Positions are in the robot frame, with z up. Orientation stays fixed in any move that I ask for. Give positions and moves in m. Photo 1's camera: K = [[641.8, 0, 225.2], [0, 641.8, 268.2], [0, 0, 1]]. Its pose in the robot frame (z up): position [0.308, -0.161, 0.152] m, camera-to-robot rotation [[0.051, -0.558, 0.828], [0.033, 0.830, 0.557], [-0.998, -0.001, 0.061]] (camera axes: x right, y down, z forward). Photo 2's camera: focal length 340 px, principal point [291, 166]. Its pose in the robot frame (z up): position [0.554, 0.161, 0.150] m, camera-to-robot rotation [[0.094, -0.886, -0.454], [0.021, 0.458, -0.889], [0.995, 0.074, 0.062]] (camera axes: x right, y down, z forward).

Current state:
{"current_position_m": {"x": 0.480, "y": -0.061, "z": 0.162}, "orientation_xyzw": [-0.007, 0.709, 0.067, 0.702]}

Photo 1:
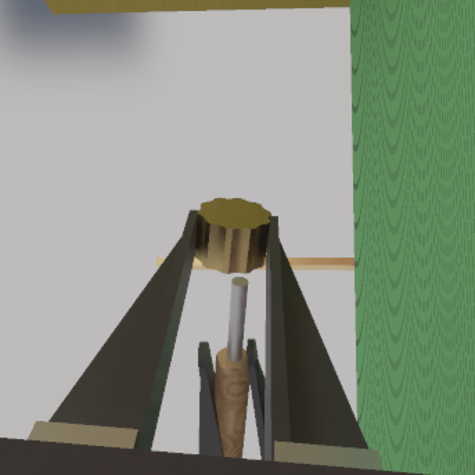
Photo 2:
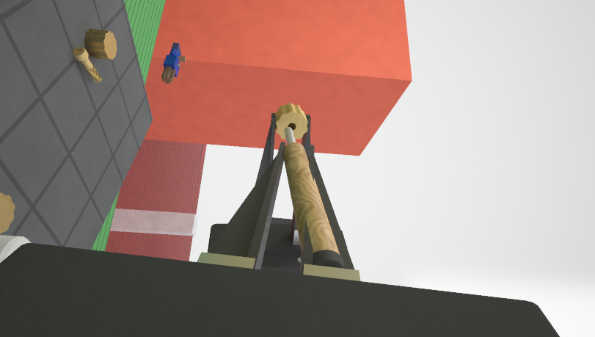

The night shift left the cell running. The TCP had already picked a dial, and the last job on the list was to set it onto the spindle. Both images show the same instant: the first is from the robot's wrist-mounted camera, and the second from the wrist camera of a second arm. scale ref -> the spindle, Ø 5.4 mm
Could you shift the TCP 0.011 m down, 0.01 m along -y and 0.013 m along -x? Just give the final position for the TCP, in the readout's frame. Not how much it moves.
{"x": 0.467, "y": -0.071, "z": 0.151}

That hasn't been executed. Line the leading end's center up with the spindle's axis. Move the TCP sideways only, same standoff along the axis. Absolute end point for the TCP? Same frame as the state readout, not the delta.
{"x": 0.481, "y": -0.061, "z": 0.158}

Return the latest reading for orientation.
[-0.007, 0.709, 0.067, 0.702]
